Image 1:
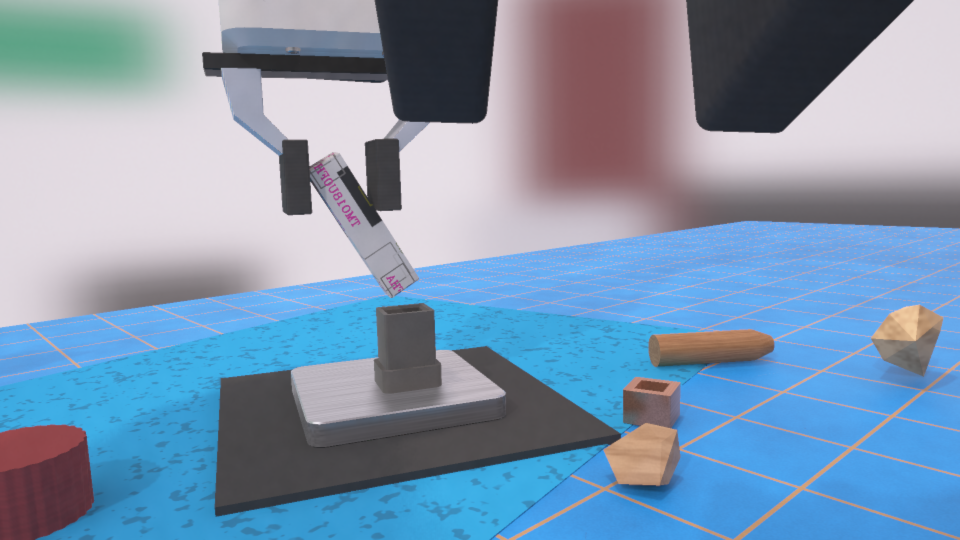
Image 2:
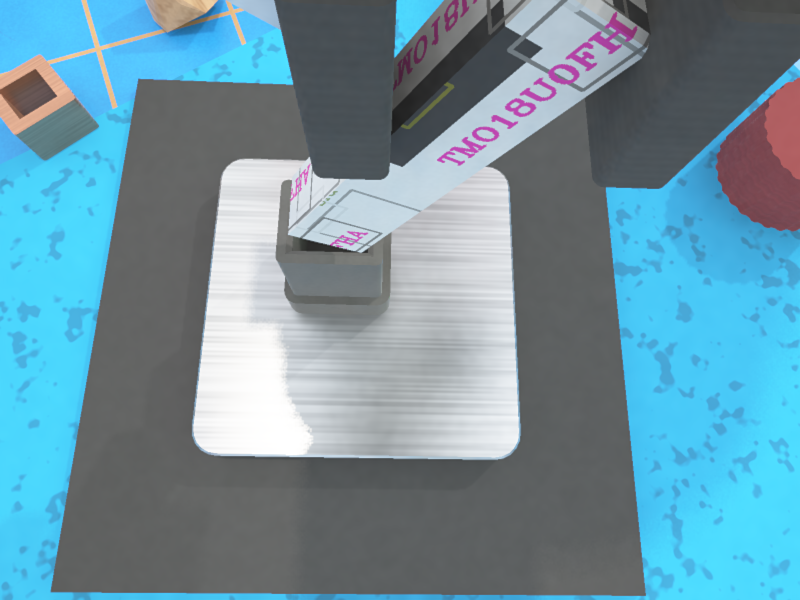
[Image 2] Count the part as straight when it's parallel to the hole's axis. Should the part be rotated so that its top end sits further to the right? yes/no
no

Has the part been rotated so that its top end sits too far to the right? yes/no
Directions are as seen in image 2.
yes

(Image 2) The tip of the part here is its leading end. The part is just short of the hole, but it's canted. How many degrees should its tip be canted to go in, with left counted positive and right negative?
-30°

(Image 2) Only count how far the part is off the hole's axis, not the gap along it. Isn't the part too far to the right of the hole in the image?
No

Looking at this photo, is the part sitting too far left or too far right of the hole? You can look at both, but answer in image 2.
It's sitting too far left.

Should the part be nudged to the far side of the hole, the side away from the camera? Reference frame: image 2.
Yes

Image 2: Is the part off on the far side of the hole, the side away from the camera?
No

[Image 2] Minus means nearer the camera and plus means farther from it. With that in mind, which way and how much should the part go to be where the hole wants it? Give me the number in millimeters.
+3.0 mm
